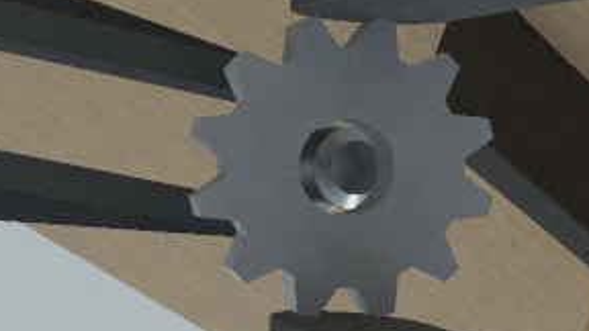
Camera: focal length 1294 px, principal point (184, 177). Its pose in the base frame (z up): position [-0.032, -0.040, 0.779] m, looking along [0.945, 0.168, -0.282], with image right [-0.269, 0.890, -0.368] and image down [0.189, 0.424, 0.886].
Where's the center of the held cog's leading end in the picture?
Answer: (332, 167)

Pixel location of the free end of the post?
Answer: (357, 168)

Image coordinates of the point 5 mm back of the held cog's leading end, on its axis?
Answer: (340, 167)

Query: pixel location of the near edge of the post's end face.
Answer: (330, 166)

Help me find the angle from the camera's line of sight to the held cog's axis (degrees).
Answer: 13

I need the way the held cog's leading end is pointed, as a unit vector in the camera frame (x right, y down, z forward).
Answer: [-0.11, -0.01, 0.99]

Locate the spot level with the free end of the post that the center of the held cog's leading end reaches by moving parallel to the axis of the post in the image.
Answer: (327, 166)

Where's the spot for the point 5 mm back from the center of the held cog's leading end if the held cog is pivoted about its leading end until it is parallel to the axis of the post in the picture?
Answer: (342, 167)

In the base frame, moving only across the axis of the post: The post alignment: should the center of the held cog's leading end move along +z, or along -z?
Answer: -z

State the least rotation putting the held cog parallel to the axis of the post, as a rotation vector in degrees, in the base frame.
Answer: [-1, -1, -4]

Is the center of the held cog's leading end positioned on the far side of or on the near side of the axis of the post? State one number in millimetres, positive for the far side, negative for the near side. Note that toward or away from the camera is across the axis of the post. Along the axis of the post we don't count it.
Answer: -4.5

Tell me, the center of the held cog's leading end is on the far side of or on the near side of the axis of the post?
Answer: Near side

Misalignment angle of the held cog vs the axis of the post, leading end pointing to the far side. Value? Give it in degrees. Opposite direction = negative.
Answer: 4

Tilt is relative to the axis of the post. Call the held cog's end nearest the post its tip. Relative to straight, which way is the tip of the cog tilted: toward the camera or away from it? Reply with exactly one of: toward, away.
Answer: away

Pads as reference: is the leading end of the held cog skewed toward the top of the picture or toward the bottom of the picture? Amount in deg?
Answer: 1° down

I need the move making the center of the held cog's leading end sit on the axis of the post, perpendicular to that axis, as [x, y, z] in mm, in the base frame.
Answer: [-0.4, 4.1, -1.7]

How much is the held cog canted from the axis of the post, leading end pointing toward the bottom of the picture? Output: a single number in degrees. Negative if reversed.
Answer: 1

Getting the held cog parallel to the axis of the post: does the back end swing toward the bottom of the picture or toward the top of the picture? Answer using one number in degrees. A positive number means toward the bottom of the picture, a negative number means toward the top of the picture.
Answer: 1
